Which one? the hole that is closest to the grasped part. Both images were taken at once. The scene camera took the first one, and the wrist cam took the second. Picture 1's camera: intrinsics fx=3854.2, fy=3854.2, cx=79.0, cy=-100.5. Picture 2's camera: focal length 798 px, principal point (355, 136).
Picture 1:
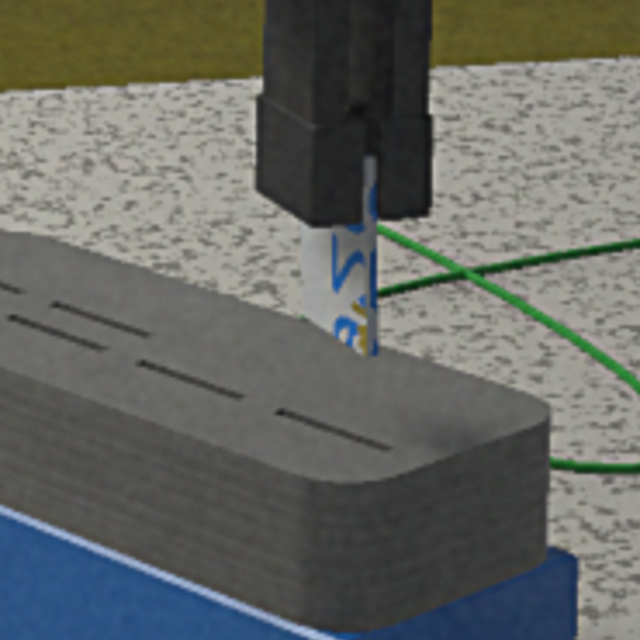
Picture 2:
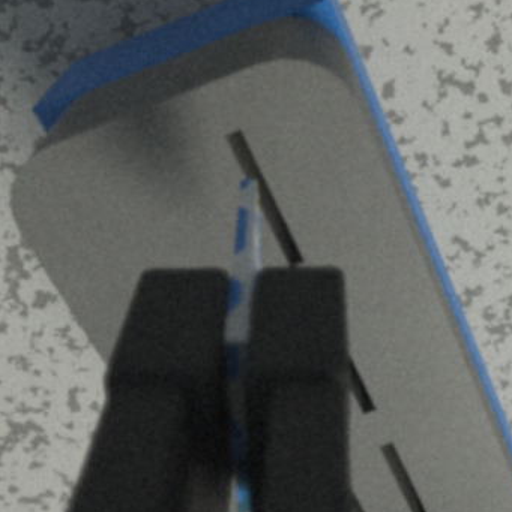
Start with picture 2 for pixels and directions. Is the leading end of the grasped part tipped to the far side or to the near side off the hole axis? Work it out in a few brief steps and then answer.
If it were straight, the grasped part would be seen about 31° from end-on
It's seen about 33° from end-on
Its back end leans 33 - 31 = 2° to the far side, so its leading end points to the near side
=> Near side
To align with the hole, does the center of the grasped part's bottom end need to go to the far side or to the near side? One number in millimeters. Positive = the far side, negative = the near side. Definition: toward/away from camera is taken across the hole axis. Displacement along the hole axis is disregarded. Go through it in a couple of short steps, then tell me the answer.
Picture 2: leading end at (252, 258), hole at (266, 201)
Picture 1: leading end at (340, 335), hole at (333, 430)
Let g be the gap along the axis, d the offset away from picture 2's camera, and s the offset to the right in picture 2
s ≈ -1.2 mm
In picture 2 it looks 7.8 mm out along the axis: 0.46 g + 0.89 d + 0.01 s = 7.8
In picture 1 it looks 14.8 mm out along the axis: 0.94 g + 0.33 d - 0.11 s = 14.8
Solving: g = 15.3 mm, d = 0.9 mm
=> -0.9
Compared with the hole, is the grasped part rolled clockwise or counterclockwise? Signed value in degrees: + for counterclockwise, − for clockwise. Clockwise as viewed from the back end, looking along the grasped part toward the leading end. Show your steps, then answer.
Across its leading end, its midline runs from (244, 258) to (260, 257)
Matched to the hole, that would run from (245, 260) to (259, 255)
So it's rolled about 22° clockwise
=> -22
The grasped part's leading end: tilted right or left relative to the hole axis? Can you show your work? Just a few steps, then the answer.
Leading end at (252, 258)
30 mm back along its center line: (242, 423)
If it were straight, that would be at (235, 416)
The difference has a component of 8.5 px right
At about 10.09 px/mm, that's 8.5 / 10.09 = 0.8 mm
Its back end leans asin(0.8 / 30) = 2° that way, so its leading end points left
=> Left
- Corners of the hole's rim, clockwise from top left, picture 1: (272, 412), (283, 408), (395, 448), (384, 451)
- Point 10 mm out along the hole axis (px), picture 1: (334, 370)
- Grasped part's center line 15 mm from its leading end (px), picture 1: (338, 244)
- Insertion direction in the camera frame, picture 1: [0.00, 0.98, 0.21]
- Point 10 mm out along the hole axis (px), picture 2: (263, 233)
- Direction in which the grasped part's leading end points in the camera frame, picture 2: [-0.08, -0.42, 0.91]
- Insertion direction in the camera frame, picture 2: [-0.06, -0.39, 0.92]
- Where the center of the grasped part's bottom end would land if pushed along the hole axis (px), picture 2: (258, 205)
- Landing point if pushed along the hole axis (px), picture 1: (338, 427)
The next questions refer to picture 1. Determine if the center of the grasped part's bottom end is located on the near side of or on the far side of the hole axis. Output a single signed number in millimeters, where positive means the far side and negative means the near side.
+1.1
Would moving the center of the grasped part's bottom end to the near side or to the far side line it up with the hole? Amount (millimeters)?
Near side, 1.1 mm
